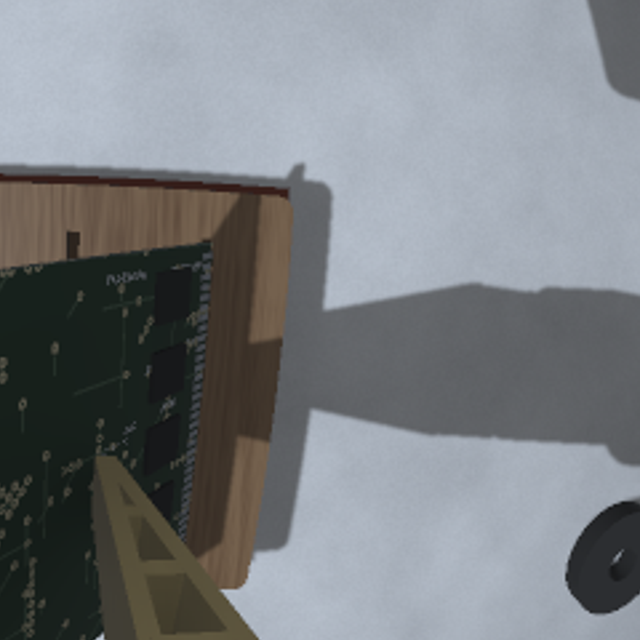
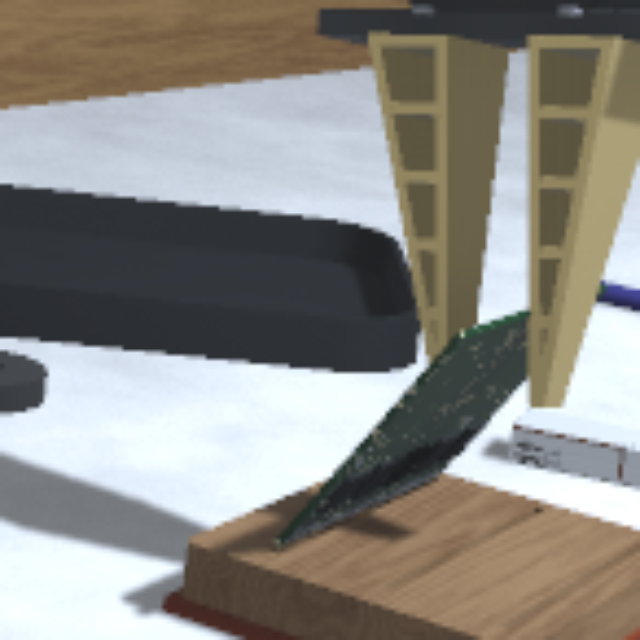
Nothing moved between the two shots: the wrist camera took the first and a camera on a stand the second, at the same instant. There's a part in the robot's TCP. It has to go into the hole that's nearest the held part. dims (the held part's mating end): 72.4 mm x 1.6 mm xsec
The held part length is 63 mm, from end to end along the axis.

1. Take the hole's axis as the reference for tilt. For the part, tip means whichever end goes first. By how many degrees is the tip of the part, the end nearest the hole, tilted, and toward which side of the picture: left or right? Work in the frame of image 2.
29.8° to the left
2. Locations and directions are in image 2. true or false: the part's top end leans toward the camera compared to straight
true
